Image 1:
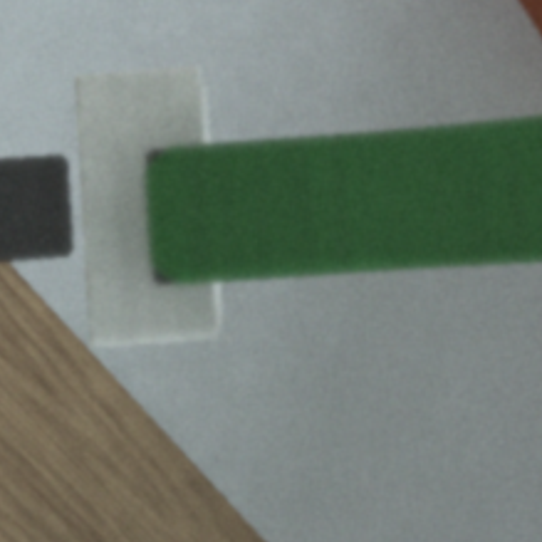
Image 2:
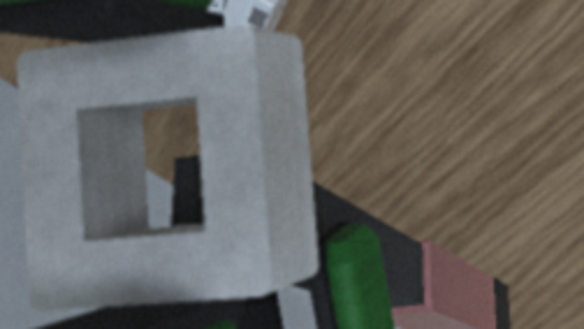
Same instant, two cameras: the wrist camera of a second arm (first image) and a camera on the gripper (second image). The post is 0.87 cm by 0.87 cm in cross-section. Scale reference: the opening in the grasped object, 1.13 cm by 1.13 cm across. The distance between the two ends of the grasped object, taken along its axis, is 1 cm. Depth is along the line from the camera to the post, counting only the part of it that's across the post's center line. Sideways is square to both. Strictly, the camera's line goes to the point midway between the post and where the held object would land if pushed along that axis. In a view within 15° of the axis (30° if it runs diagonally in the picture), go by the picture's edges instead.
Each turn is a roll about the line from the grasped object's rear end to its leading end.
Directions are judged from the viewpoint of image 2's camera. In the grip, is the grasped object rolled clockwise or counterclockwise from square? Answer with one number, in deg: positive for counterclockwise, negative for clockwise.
0.0

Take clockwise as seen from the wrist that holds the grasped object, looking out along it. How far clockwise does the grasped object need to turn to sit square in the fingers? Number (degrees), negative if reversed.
0.0

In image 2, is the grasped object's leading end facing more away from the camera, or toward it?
Away
